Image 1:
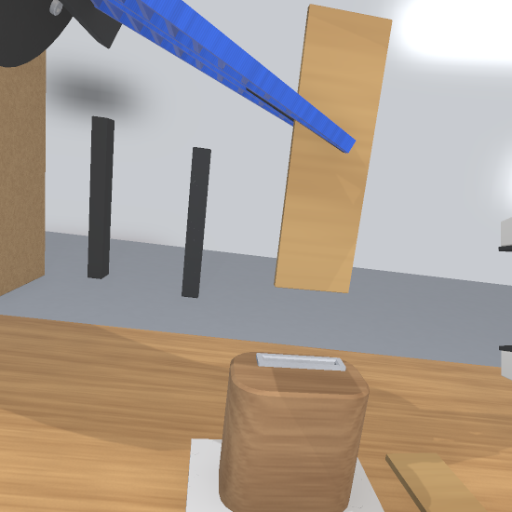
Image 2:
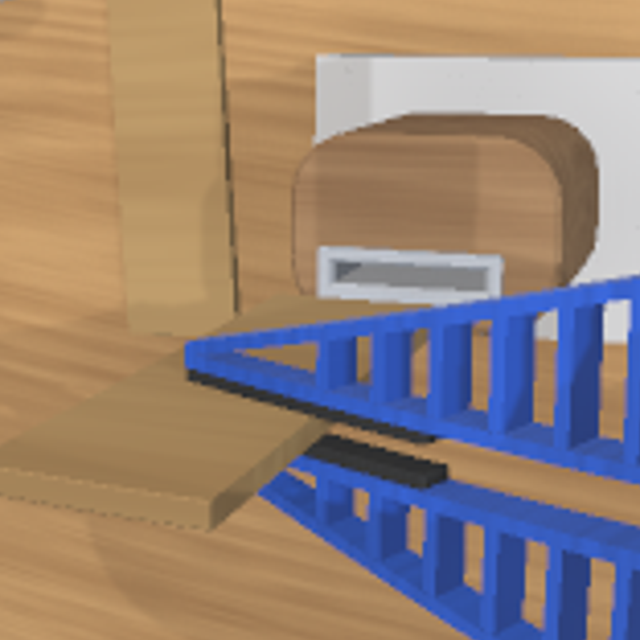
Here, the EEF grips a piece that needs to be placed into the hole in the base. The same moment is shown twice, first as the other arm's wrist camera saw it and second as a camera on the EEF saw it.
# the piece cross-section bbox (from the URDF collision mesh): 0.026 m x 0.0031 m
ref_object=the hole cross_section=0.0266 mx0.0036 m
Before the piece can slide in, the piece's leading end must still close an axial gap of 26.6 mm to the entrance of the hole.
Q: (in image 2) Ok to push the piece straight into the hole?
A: Yes. It's lined up and straight, so slide it straight in.
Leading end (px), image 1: (311, 289)
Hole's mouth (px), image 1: (300, 360)
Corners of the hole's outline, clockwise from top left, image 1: (263, 356), (335, 360), (337, 364), (265, 360)
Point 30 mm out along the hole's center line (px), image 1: (312, 279)
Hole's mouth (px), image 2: (407, 277)
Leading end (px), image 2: (360, 309)
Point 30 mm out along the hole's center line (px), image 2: (353, 315)
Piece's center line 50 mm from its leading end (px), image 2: (233, 397)
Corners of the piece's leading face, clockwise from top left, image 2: (278, 293), (445, 305), (445, 325), (278, 312)
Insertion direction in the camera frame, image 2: [0.37, 0.00, 0.93]
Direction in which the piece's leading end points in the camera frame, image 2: [0.37, -0.01, 0.93]
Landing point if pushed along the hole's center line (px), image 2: (408, 276)
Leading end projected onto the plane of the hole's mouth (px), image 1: (300, 360)
